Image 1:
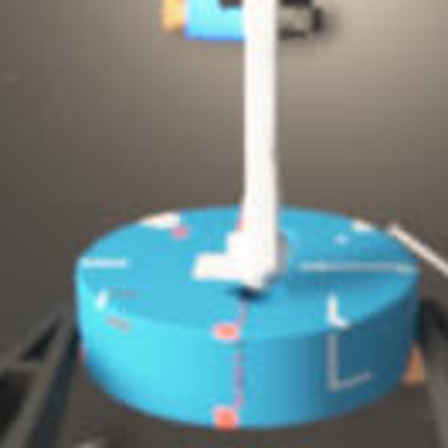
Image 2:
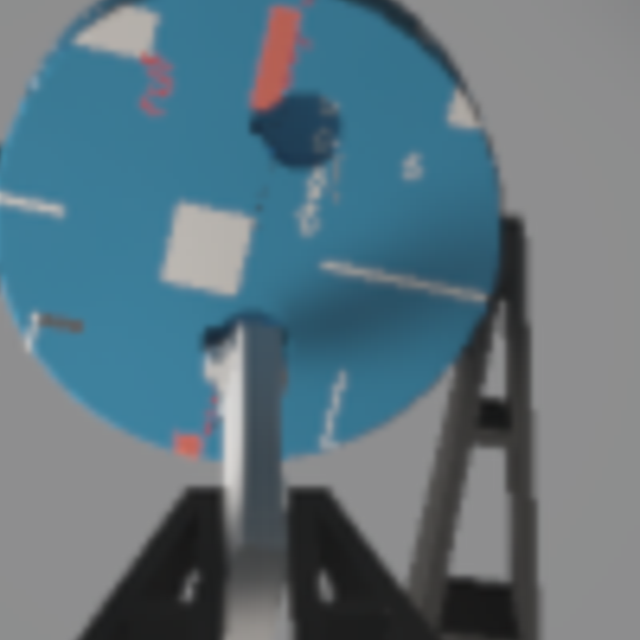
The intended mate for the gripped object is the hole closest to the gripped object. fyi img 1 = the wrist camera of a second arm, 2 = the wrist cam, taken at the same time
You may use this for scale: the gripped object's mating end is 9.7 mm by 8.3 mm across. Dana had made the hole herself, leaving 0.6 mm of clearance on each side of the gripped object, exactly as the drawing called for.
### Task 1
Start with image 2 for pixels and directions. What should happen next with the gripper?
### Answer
It's lined up and straight, so push it straight in.
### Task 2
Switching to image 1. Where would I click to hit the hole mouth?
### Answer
[262, 292]
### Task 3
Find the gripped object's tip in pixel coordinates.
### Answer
[263, 283]
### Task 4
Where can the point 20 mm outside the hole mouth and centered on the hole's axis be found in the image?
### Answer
[262, 177]
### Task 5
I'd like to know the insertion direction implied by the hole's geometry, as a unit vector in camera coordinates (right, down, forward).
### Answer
[0.01, 0.94, 0.34]
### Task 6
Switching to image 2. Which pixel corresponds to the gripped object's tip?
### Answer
[252, 352]
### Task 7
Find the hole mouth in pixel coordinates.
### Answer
[251, 347]
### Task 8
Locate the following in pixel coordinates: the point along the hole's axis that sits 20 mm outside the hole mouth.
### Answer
[251, 415]
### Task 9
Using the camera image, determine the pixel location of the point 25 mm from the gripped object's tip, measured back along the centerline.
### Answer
[252, 440]
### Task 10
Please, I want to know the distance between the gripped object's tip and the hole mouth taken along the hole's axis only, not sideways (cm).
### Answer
0.17
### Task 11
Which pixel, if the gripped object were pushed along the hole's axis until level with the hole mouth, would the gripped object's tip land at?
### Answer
[252, 347]
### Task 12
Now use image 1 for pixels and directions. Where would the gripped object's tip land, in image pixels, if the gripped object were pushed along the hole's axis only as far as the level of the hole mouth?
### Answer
[263, 292]
